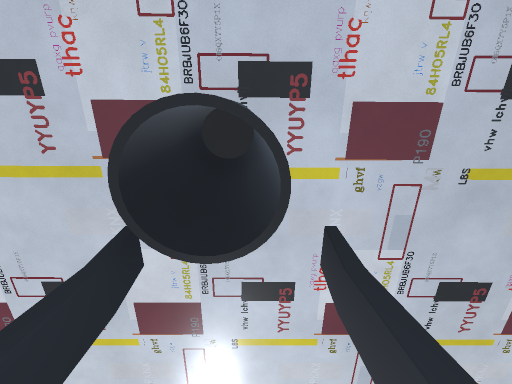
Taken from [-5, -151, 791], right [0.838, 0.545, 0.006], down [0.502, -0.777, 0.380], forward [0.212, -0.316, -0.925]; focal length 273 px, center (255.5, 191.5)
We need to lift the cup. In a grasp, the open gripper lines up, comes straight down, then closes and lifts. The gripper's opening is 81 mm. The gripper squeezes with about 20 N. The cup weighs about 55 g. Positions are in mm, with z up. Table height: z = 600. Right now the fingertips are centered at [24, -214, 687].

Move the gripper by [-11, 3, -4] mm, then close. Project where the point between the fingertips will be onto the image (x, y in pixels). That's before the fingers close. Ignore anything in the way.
[215, 225]

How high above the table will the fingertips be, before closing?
83 mm

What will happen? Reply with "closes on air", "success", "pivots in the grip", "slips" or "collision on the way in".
slips

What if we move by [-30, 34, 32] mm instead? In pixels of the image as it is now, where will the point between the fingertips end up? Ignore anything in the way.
[194, 175]

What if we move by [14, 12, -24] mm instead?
[270, 216]

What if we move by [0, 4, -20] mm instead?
[239, 217]

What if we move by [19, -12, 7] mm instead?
[253, 293]
